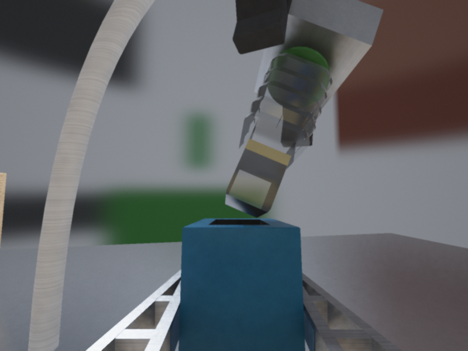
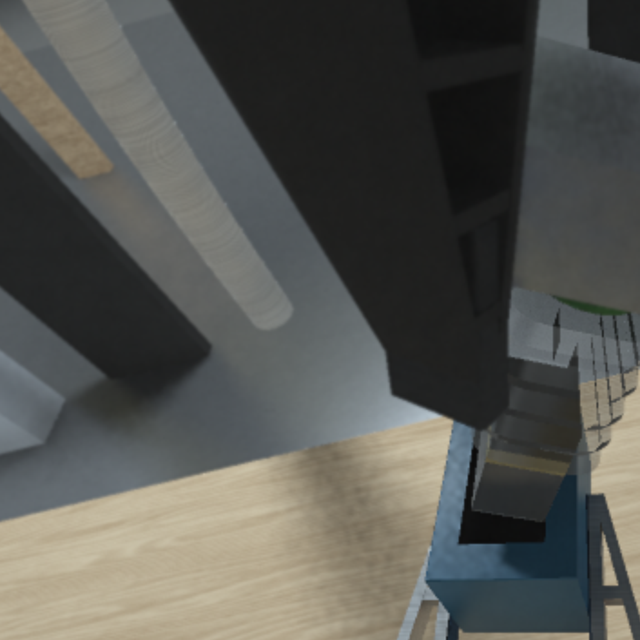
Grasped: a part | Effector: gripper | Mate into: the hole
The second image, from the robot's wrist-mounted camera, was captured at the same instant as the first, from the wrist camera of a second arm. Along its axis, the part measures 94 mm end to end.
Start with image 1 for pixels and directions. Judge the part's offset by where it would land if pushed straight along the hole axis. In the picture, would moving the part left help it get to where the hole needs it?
Yes

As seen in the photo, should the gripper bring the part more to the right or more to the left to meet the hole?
It should bring it more to the left.

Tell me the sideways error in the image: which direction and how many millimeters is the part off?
Right, 2.2 mm

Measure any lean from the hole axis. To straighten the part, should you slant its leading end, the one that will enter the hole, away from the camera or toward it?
away

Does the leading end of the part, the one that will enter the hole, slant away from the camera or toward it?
toward

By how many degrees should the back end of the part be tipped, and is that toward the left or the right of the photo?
23°, toward the left.

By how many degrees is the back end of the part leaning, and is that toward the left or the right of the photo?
23°, toward the right.

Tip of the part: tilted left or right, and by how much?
Left by 23°
